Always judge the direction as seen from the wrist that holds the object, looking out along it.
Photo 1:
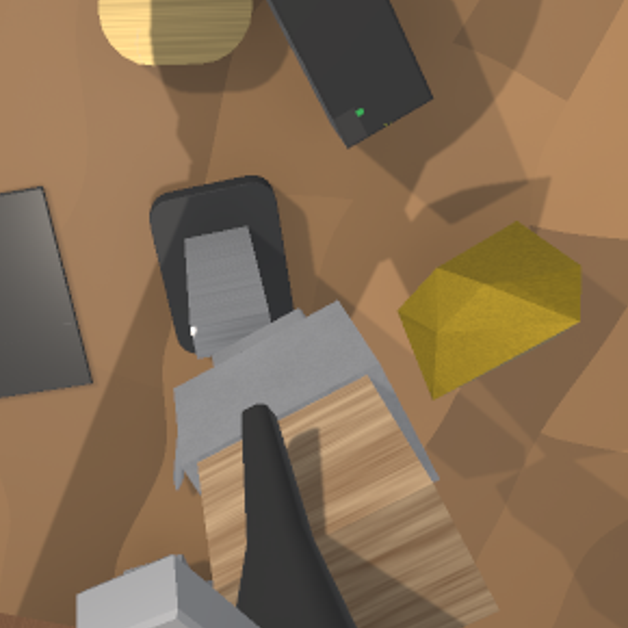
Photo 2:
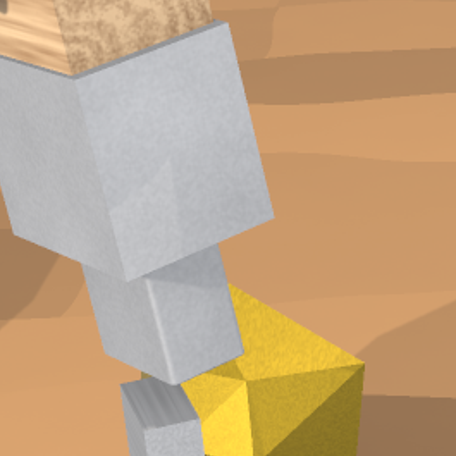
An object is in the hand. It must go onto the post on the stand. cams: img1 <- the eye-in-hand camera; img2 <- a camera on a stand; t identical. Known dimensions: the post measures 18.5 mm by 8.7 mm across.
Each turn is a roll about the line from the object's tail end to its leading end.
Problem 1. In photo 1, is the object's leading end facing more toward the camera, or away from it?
away
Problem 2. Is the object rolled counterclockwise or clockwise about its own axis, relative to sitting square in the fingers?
clockwise
